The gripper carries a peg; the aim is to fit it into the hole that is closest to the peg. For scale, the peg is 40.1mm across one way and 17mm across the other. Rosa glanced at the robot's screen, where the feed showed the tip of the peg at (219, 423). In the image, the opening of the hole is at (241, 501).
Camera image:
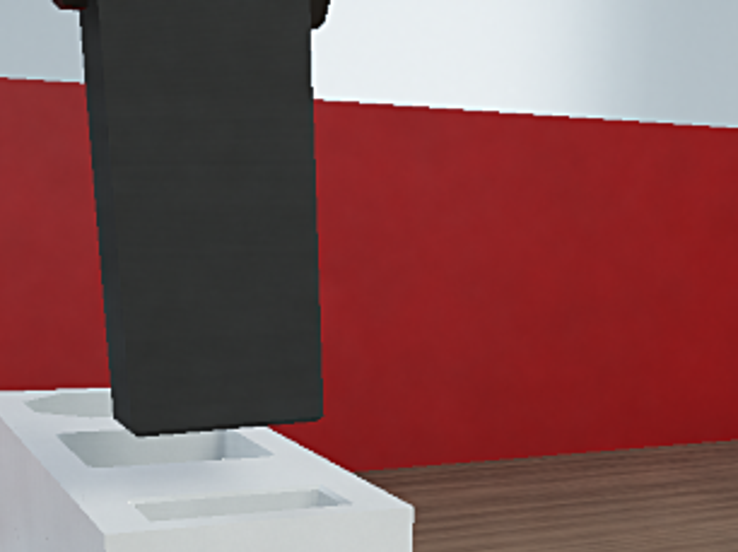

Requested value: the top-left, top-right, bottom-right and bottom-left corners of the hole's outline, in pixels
(132, 499), (318, 485), (348, 503), (153, 520)

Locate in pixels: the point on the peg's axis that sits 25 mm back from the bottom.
(212, 302)

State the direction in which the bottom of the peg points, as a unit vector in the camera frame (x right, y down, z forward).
[-0.01, 0.95, 0.31]

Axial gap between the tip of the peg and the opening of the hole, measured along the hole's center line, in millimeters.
16.2 mm

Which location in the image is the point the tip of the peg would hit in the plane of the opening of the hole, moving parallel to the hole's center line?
(221, 498)

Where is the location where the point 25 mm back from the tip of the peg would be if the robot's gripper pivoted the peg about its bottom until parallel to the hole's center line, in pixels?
(216, 301)

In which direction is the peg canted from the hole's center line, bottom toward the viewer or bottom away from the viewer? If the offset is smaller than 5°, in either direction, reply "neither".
neither

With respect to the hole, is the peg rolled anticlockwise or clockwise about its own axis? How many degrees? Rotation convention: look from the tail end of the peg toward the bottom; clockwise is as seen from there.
0°

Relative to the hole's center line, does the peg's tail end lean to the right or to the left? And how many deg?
2° left

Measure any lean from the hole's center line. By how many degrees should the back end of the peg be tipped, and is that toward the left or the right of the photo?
2°, toward the right.

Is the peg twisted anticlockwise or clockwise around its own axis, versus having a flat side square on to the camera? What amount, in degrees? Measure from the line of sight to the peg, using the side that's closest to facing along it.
16° anticlockwise

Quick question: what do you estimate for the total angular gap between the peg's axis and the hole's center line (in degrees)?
2
